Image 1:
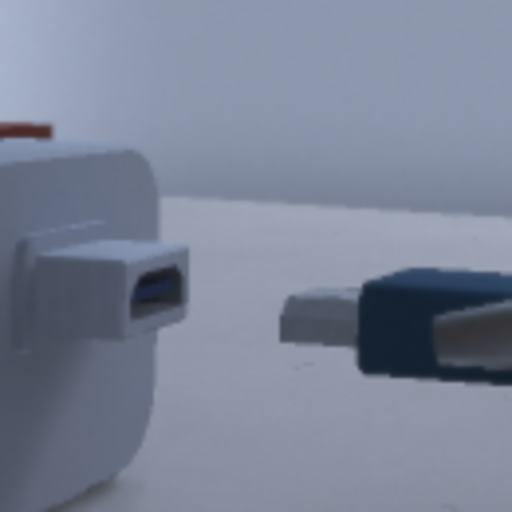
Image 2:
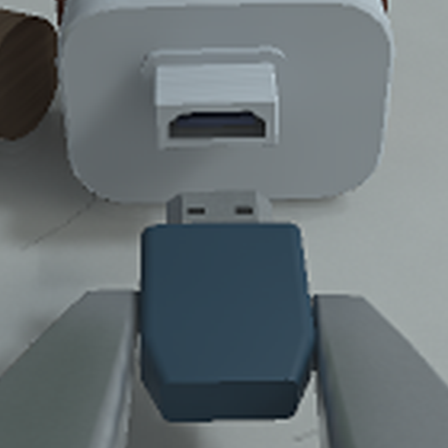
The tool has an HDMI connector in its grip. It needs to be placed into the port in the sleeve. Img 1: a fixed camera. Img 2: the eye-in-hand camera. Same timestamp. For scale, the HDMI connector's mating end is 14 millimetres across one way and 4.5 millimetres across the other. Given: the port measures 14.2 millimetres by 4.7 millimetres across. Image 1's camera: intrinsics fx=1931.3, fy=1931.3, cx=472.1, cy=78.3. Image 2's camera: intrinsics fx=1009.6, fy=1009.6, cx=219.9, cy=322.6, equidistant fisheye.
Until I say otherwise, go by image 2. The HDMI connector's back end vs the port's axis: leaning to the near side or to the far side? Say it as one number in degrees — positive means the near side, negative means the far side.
0

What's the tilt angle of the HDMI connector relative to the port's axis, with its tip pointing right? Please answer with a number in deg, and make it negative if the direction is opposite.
0

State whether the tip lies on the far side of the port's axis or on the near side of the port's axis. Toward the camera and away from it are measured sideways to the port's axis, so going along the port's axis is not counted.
far side

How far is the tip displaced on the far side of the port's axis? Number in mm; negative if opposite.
+1
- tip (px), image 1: [301, 312]
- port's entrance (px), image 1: [158, 291]
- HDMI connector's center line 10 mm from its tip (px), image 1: [393, 319]
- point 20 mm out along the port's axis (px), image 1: [337, 302]
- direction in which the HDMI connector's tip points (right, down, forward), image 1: [-0.97, -0.04, 0.24]
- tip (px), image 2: [218, 202]
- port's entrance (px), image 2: [216, 125]
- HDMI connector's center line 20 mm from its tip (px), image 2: [224, 310]
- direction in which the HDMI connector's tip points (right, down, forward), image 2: [-0.04, -0.73, 0.68]
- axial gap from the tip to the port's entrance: 16 mm
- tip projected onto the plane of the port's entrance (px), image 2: [214, 132]
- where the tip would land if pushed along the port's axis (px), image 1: [156, 303]

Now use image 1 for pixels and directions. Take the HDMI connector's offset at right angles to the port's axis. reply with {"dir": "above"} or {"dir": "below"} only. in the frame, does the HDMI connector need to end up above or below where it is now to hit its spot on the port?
{"dir": "above"}
